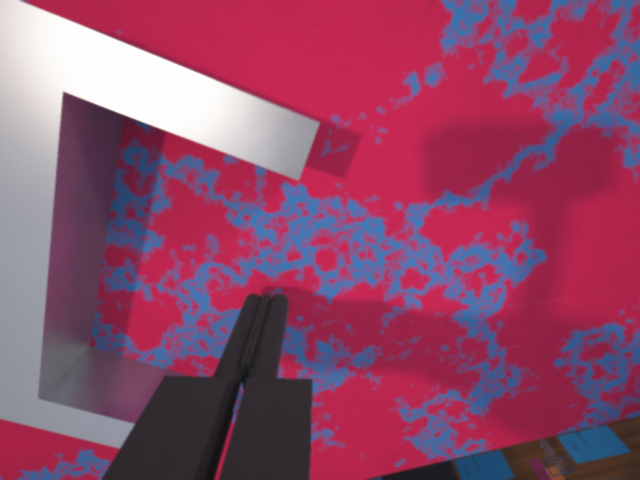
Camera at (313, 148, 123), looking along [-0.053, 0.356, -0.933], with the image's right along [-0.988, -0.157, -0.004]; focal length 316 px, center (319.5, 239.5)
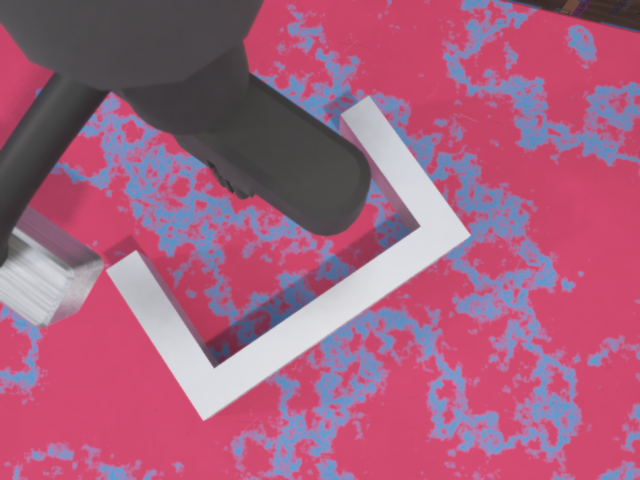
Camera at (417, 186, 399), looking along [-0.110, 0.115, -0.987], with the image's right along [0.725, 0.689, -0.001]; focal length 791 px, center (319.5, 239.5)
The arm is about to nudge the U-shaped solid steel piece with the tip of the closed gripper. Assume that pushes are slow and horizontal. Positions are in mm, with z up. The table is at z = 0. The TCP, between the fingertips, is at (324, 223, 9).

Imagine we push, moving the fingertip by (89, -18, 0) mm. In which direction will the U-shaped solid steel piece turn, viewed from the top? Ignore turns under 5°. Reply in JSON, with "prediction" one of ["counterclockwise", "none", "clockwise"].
{"prediction": "none"}

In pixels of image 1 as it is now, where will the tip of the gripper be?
(39, 231)

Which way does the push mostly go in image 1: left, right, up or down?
left
